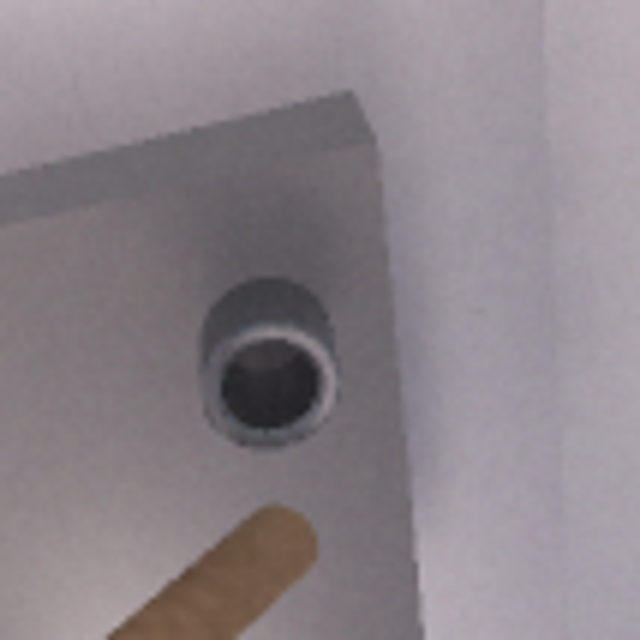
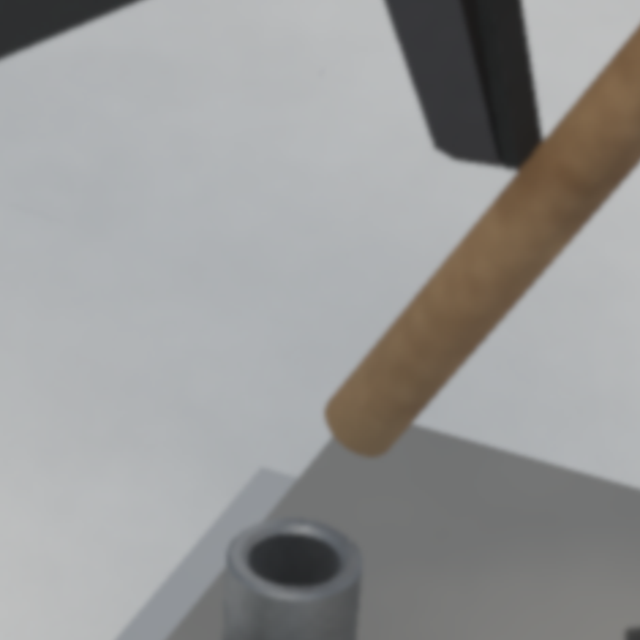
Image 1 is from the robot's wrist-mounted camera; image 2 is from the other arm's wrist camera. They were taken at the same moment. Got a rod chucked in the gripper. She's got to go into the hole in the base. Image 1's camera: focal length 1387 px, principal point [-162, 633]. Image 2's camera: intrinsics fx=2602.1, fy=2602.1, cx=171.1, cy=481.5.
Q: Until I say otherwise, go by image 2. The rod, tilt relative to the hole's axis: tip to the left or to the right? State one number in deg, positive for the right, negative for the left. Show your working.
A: Tip at [358, 425]
30 mm back along its center line: [529, 225]
If it were straight, that would be at [382, 137]
The difference has a component of 151.4 px to the right
At about 11.63 px/mm, that's 151.4 / 11.63 = 13.0 mm
Its tail end leans asin(13.0 / 30) = 26° that way, so its tip points to the left
So: -26

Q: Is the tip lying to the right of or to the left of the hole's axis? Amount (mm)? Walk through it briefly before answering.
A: Tip at [358, 425], hole at [294, 555]
Gap along the axis ≈ 7.8 mm
Pushed straight in, it lands at [353, 493]
Its miss has a component of 54.0 px to the right
Scale that way ≈ 10.68 px/mm
Offset = 54.0 / 10.68 = 5.1 mm
So: Right, 5.1 mm

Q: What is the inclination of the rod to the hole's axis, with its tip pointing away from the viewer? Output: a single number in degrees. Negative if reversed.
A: 15

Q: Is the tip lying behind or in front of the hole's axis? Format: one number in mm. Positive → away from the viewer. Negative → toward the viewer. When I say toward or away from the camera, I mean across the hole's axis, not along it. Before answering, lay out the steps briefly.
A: Image 2: tip at [358, 425], hole at [294, 555]
Image 1: tip at [281, 541], hole at [270, 389]
Let g be the gap along the axis, d the offset away from image 2's camera, and s the offset to the right in image 2
s ≈ 5.1 mm
In image 2 it looks 12.6 mm out along the axis: 0.81 g + 0.59 d - 0.01 s = 12.6
In image 1 it looks 13.9 mm out along the axis: 0.36 g + 0.86 d + 0.36 s = 13.9
Solving: g = 7.8 mm, d = 10.8 mm
So: 10.8

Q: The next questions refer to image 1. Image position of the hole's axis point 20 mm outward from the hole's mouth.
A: [279, 479]

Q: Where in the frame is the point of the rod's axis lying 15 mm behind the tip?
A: [198, 614]

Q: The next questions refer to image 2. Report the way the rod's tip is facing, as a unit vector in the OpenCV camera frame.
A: [-0.43, 0.55, 0.71]

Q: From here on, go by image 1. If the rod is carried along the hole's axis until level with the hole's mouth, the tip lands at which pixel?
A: [277, 504]

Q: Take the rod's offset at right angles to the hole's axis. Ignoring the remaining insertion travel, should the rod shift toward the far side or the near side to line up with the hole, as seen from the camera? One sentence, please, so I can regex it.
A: It should shift toward the near side.
